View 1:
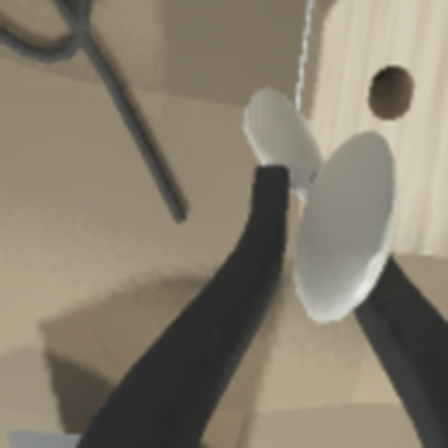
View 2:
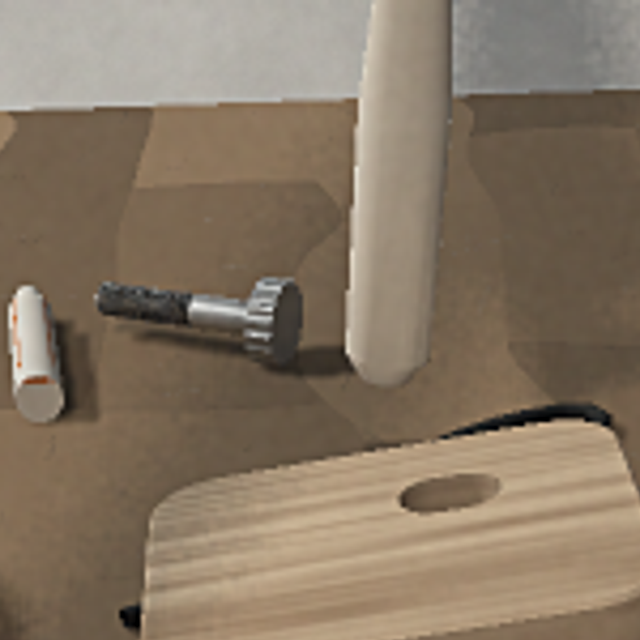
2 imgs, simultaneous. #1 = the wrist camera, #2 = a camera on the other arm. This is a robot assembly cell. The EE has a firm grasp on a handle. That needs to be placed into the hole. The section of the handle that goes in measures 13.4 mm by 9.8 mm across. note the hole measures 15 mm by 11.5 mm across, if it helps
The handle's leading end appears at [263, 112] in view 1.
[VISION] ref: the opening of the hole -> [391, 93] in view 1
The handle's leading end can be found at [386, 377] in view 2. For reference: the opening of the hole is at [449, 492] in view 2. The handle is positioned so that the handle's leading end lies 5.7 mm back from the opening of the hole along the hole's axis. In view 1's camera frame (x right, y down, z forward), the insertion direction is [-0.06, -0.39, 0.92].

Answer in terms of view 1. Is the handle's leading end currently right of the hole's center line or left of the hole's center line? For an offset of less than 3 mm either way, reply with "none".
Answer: Left
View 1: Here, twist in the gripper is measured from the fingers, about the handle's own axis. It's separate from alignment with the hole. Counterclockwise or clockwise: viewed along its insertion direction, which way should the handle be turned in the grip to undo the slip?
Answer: It should be turned counterclockwise in the grip.
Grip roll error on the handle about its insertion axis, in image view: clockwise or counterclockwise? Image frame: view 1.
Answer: clockwise
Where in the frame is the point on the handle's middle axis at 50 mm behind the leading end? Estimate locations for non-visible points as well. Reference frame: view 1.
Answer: [292, 153]
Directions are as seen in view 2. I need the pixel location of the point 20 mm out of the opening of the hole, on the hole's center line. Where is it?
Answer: [435, 357]
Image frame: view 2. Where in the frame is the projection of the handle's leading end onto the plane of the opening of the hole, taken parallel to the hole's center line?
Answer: [390, 412]
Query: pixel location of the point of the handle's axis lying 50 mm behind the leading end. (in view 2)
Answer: [410, 26]
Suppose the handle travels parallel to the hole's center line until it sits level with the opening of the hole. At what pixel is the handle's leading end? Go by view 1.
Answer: [263, 105]
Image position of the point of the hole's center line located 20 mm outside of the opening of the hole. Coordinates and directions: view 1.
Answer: [403, 120]
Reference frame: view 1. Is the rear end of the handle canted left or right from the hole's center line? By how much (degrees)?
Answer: Right, 8 deg
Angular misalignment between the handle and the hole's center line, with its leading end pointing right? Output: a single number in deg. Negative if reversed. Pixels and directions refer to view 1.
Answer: -8
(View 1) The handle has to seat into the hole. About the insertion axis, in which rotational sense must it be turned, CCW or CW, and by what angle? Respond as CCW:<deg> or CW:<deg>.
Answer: CCW:18
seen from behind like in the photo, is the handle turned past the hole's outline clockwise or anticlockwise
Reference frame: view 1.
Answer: clockwise
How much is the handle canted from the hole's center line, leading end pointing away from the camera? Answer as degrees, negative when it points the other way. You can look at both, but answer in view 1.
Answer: +8
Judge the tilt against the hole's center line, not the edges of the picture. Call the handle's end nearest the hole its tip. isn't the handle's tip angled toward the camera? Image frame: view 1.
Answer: no
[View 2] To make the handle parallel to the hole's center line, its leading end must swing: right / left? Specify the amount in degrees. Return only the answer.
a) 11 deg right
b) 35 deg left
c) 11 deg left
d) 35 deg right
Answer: a
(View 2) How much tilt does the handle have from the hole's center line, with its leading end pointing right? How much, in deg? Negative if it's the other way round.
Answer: -11
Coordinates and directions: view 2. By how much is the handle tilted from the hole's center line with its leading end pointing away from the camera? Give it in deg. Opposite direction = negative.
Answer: +4
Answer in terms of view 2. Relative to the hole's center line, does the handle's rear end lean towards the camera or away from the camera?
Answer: Towards
